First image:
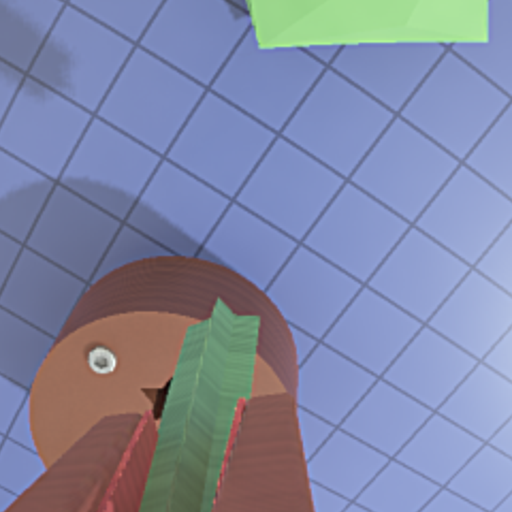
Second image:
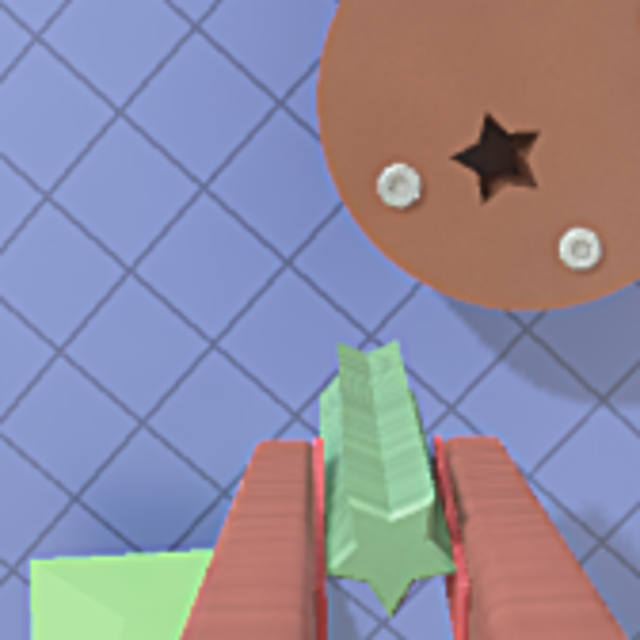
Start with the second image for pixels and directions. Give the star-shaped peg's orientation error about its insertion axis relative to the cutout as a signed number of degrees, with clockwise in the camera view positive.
-19.6°
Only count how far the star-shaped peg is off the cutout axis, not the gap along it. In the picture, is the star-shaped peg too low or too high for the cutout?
It's too low in the picture.
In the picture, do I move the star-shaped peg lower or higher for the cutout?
Move it higher in the picture.
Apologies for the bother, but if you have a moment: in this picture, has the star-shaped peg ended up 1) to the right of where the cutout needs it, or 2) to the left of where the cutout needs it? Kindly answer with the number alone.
2
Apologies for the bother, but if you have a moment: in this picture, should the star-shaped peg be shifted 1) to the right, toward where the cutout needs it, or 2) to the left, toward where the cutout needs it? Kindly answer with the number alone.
1
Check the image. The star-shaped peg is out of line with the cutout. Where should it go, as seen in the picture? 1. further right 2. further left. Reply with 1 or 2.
1
